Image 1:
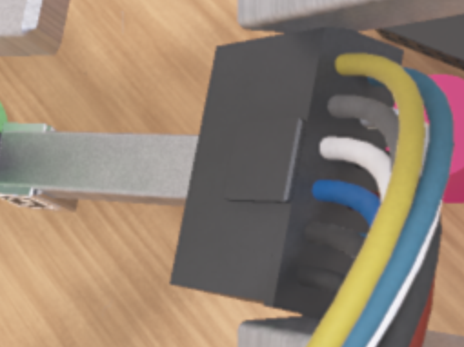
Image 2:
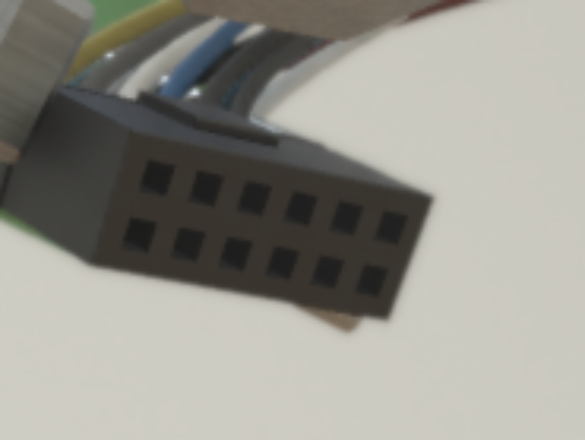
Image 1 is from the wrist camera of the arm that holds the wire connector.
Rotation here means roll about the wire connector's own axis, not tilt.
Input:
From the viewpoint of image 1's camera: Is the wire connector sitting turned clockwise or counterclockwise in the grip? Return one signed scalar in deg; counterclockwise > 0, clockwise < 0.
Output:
-13

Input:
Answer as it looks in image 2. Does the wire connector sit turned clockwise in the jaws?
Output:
No

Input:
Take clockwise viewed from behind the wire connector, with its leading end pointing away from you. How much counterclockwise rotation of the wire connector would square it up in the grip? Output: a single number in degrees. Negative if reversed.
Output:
13

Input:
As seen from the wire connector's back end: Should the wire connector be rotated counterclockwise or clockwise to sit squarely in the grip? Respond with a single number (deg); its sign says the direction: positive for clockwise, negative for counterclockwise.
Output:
-13
